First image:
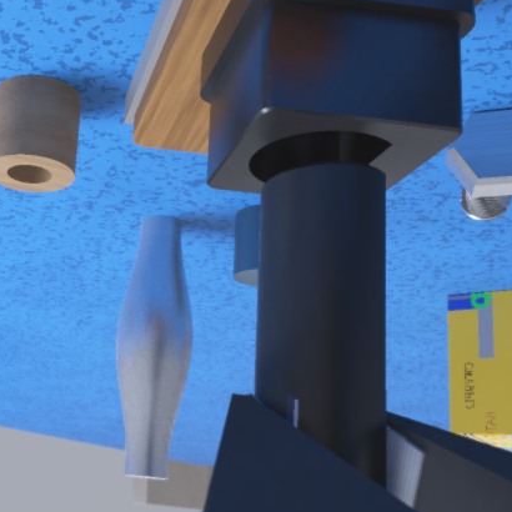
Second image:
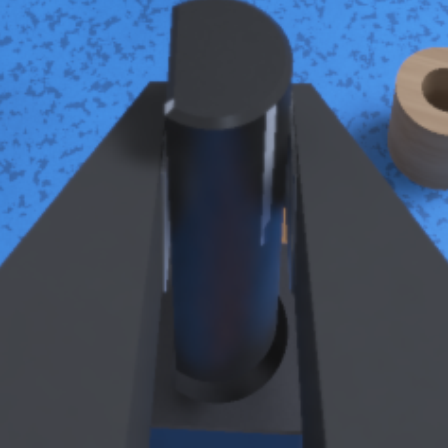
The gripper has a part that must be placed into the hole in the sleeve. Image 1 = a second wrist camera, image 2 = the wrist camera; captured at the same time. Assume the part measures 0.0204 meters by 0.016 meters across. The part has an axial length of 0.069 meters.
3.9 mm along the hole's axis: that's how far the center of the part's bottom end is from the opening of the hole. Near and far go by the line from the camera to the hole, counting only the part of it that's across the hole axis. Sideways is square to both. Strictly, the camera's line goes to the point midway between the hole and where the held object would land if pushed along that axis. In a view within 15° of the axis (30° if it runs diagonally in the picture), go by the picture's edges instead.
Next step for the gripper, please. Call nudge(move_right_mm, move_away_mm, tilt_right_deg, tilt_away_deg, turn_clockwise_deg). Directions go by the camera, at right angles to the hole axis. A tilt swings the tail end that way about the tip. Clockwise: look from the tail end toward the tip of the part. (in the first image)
nudge(-0.7, 0.2, 0, 0, 2)
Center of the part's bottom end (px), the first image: (325, 184)
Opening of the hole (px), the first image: (321, 163)
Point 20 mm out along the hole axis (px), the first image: (319, 279)
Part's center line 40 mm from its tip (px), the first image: (322, 428)
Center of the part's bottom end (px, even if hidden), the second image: (214, 319)
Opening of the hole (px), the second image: (218, 328)
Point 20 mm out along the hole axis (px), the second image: (218, 266)
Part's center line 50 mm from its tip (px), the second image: (214, 142)
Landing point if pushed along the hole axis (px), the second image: (214, 331)
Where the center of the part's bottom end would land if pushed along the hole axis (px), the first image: (326, 162)
